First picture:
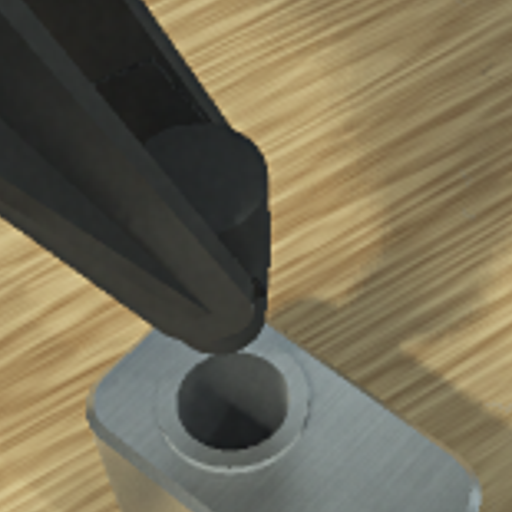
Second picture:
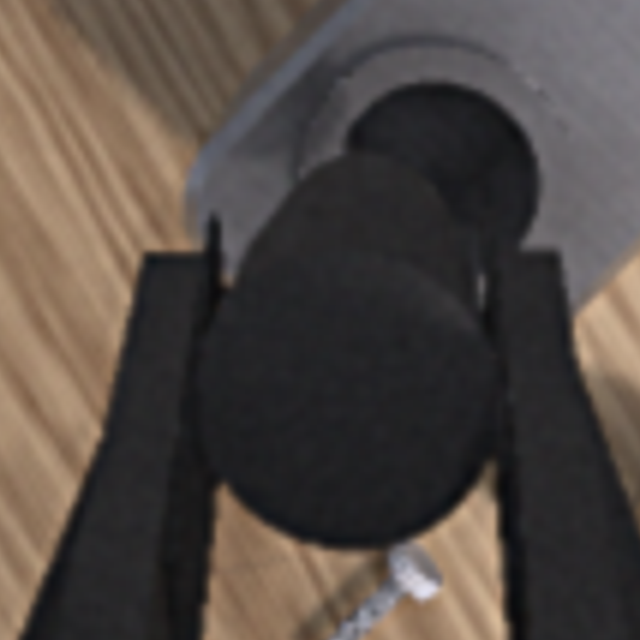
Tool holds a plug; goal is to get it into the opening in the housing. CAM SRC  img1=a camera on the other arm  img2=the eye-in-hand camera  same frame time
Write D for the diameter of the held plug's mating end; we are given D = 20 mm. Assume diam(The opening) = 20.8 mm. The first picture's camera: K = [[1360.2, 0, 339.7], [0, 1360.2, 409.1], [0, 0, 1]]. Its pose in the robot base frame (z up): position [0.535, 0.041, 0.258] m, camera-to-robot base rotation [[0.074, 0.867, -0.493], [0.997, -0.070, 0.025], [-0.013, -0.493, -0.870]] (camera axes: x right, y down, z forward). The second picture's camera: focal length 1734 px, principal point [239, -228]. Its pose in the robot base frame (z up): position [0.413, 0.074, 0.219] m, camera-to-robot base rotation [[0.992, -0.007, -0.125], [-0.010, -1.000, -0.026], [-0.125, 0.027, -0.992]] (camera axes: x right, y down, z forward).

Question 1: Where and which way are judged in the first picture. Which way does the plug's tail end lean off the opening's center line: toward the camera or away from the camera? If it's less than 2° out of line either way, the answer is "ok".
ok

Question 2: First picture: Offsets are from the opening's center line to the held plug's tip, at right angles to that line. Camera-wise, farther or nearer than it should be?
Farther

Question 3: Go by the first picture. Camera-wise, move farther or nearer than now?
Nearer

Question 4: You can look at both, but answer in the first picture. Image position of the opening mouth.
[233, 400]

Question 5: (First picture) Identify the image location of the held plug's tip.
[219, 314]

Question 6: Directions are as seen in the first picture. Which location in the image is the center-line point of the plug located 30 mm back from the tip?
[202, 209]

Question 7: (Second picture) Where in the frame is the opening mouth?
[436, 182]

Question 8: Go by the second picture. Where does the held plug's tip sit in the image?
[364, 241]

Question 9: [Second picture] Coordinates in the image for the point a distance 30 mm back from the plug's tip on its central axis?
[350, 361]

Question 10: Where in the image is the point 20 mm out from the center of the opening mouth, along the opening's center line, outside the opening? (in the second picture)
[434, 241]

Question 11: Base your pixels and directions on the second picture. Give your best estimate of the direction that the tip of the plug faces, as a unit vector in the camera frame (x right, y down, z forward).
[0.11, -0.03, 0.99]

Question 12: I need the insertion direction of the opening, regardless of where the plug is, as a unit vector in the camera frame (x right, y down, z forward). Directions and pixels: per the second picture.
[0.13, -0.03, 0.99]

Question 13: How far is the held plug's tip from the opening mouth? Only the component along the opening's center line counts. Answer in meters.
0.019 m

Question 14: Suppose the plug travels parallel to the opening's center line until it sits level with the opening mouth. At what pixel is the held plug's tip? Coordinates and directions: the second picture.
[374, 187]

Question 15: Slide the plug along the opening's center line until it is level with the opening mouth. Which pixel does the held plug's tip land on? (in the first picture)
[228, 370]

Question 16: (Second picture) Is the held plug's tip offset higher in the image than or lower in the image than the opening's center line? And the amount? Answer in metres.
lower, 0.001 m
